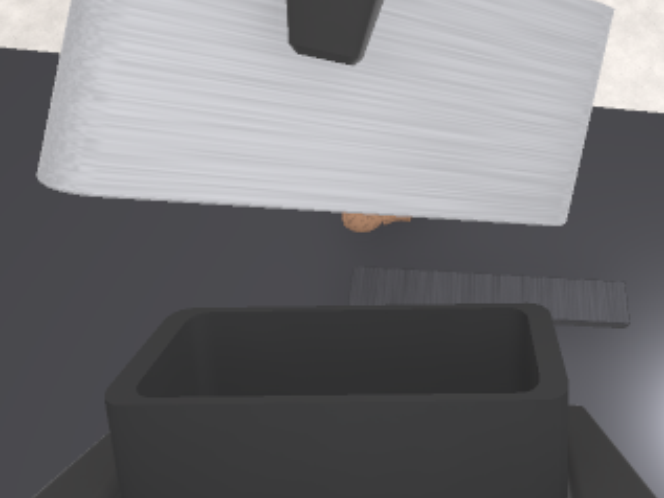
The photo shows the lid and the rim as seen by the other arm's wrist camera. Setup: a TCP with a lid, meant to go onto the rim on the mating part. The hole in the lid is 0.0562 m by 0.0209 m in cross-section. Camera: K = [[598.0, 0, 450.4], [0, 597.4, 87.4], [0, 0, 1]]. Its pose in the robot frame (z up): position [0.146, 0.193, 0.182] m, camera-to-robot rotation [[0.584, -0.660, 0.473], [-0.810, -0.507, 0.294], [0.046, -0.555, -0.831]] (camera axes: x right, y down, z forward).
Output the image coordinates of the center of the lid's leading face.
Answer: (335, 184)
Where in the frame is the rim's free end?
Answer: (347, 347)
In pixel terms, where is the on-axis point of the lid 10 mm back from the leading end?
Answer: (352, 102)
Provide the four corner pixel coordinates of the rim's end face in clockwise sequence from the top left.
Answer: (174, 308), (547, 302), (573, 399), (93, 405)
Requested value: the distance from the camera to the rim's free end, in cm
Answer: 8.7 cm
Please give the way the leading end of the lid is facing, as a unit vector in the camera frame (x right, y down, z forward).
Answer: [-0.21, 0.98, 0.04]
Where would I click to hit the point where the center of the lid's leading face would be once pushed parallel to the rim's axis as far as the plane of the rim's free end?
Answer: (347, 360)
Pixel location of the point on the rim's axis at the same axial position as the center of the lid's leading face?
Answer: (336, 177)
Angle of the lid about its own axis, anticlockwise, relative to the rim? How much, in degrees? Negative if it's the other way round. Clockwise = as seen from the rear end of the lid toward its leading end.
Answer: 30
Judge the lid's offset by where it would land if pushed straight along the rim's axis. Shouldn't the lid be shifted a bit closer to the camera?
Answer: No
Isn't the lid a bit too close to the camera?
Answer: Yes
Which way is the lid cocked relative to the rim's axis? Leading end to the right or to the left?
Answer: left
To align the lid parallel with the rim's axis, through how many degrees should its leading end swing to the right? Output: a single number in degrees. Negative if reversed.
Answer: 15
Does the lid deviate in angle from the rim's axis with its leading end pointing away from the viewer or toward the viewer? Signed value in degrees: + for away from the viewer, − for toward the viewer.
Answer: -6
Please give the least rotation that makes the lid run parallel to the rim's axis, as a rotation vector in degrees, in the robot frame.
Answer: [-3, -13, 10]
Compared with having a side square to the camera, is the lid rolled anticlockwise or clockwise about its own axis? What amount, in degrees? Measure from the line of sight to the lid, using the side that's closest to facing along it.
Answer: 22° anticlockwise
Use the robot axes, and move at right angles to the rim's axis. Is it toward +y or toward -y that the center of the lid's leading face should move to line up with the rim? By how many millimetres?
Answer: 1.3 mm +y
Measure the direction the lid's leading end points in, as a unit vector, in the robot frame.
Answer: [-0.75, -0.31, -0.58]
